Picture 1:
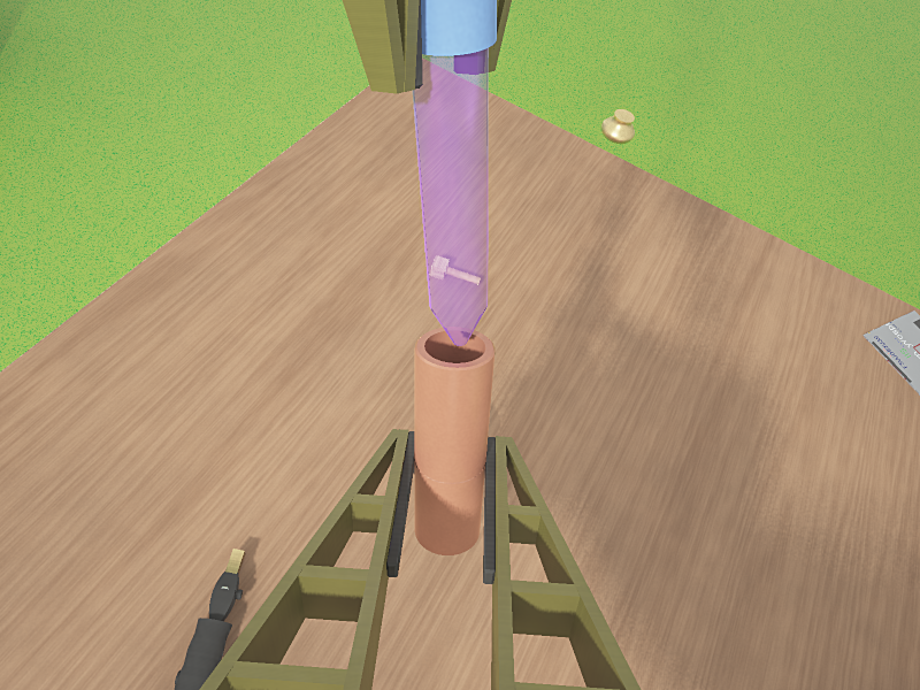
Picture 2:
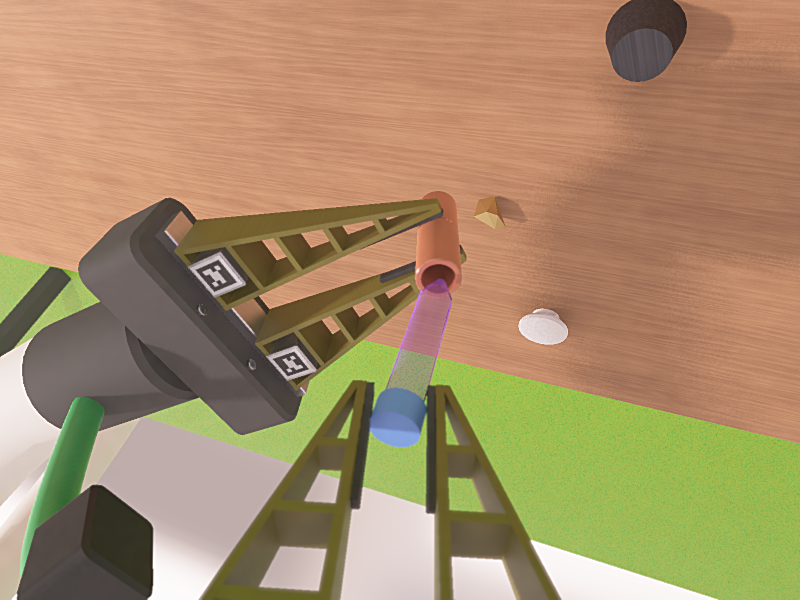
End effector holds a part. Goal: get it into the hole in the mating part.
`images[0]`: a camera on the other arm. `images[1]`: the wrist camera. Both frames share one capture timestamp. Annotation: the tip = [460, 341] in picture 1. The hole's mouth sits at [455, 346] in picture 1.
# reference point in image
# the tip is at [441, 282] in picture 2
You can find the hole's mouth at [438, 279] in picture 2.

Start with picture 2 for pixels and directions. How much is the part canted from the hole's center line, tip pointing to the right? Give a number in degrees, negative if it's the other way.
11
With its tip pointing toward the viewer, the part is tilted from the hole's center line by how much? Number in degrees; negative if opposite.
1
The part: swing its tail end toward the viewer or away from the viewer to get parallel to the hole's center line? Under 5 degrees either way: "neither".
neither
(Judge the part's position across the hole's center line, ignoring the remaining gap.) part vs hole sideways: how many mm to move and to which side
0.9 mm, left
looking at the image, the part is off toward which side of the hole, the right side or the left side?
the right side
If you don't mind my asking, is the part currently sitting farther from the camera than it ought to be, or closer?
farther
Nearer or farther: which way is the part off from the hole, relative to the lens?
Farther
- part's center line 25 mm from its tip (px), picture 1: [456, 235]
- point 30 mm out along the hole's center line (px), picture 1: [461, 202]
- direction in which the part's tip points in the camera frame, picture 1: [0.03, 0.74, 0.68]
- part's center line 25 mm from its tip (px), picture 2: [426, 328]
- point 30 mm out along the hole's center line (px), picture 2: [439, 334]
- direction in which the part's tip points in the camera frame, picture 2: [0.24, -0.60, 0.76]
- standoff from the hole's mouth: 0.9 mm
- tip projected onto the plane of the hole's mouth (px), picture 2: [441, 280]
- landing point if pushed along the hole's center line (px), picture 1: [460, 345]
